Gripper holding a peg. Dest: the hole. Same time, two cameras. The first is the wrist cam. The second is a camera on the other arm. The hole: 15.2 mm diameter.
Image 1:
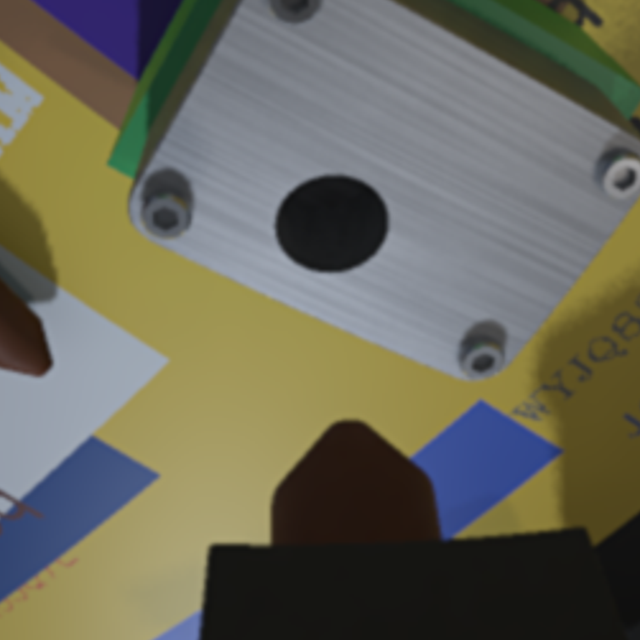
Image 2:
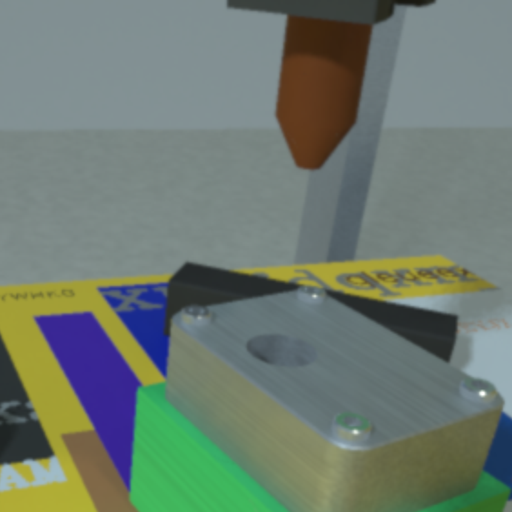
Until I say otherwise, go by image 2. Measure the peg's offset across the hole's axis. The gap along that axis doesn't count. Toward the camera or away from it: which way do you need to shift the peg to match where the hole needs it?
Away

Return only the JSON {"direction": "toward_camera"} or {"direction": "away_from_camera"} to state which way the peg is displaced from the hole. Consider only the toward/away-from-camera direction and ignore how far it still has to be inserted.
{"direction": "toward_camera"}

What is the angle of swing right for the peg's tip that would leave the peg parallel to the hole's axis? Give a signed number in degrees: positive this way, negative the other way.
-1

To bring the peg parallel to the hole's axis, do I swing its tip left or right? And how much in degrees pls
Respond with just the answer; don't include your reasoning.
1 deg left

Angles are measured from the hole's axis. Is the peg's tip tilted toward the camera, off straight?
No.

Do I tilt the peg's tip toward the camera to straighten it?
Yes.

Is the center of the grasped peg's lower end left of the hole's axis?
yes
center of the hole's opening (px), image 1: (332, 225)
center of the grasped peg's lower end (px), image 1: (348, 435)
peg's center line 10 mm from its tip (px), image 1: (353, 514)
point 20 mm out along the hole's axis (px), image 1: (341, 313)
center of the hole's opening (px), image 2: (281, 349)
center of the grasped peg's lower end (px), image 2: (308, 166)
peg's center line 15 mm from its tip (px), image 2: (321, 80)
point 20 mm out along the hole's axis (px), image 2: (297, 259)
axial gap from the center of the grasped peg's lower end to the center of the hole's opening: 38.7 mm
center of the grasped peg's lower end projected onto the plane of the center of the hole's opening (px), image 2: (277, 352)
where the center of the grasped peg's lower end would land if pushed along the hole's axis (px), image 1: (328, 235)

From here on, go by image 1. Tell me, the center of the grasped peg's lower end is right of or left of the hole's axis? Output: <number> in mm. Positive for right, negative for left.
-0.6

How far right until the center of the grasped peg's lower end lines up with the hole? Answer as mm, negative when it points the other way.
0.6

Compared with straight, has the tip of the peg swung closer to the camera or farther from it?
closer

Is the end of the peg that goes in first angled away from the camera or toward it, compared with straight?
toward
